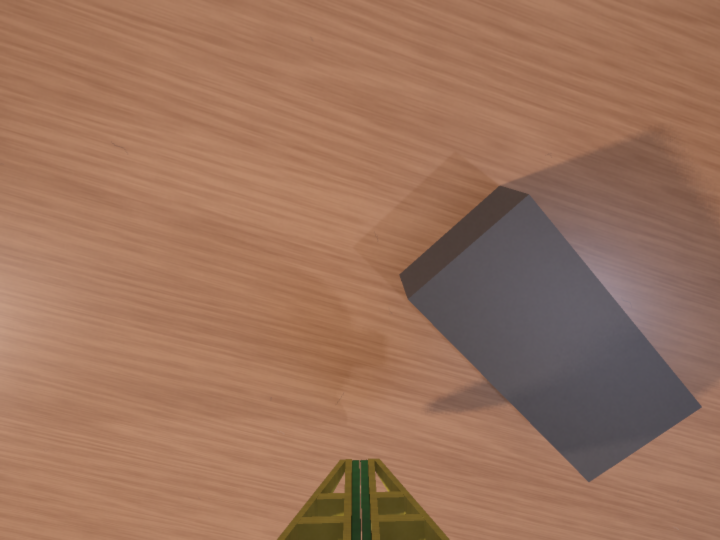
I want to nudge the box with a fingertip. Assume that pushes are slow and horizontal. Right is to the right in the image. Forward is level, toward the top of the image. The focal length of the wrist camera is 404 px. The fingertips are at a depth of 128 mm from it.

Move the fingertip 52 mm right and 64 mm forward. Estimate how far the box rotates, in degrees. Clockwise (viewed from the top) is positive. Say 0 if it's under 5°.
44
